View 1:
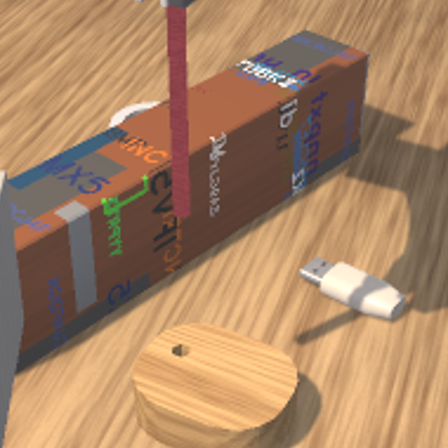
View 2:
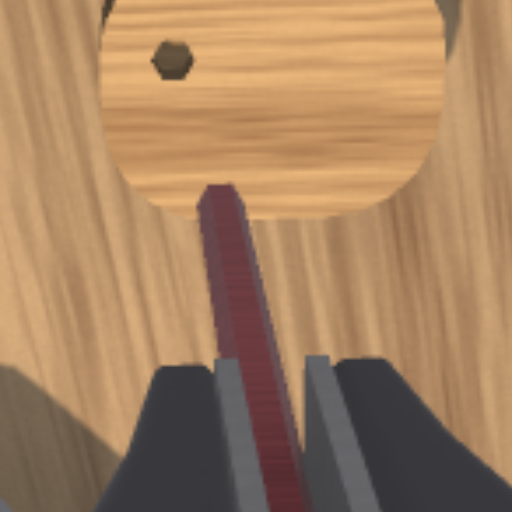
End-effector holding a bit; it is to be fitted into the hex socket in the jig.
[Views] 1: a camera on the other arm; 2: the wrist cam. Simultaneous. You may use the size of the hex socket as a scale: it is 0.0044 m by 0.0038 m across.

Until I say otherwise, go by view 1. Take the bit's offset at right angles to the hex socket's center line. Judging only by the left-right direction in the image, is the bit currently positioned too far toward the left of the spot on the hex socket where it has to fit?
No
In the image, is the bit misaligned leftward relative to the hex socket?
No
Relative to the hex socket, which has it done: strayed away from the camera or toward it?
toward
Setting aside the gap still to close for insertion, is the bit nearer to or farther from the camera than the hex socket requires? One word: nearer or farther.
nearer
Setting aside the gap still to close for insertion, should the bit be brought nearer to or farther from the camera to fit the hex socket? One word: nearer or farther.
farther
